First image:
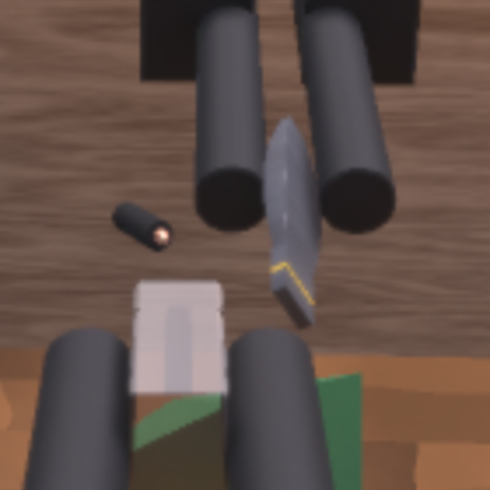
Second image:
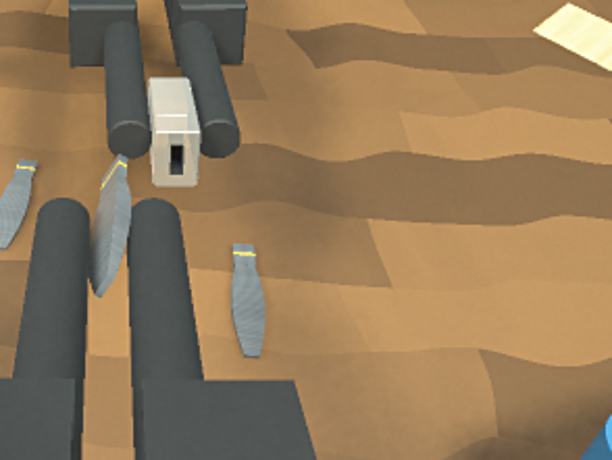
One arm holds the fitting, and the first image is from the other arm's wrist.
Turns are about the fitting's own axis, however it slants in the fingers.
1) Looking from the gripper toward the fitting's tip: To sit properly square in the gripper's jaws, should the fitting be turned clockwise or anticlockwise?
Anticlockwise

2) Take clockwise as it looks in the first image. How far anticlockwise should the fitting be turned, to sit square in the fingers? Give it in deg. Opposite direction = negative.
-31

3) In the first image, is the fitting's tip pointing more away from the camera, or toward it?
Toward
